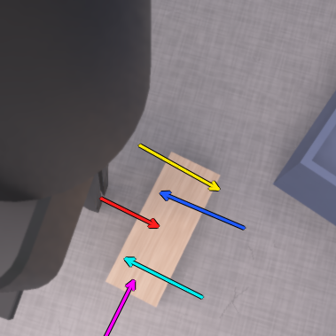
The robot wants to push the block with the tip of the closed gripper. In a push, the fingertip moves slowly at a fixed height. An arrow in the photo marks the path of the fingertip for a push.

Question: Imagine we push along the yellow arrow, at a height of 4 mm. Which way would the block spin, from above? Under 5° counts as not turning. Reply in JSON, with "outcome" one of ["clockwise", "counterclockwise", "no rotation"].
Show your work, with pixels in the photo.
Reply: The push goes from [140, 145] to [217, 188].
In the photo, it goes mostly right.
The center of mass is at [163, 230].
The push's line passes above the center of mass.
Pushing right, above the center of mass, turns it clockwise.
Answer: {"outcome": "clockwise"}
